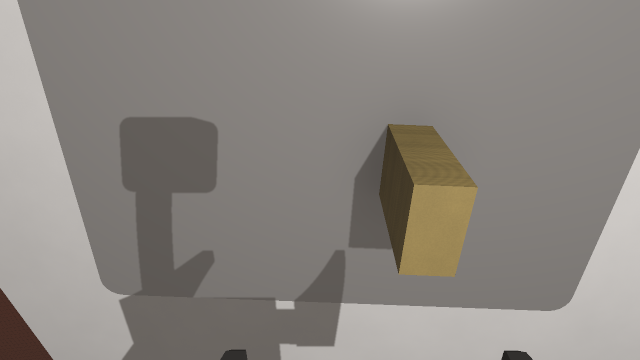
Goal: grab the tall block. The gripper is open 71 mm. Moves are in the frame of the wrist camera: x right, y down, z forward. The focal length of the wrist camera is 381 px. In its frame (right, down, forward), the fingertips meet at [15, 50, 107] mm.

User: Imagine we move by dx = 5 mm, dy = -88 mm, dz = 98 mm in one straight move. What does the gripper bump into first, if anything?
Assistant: Nothing
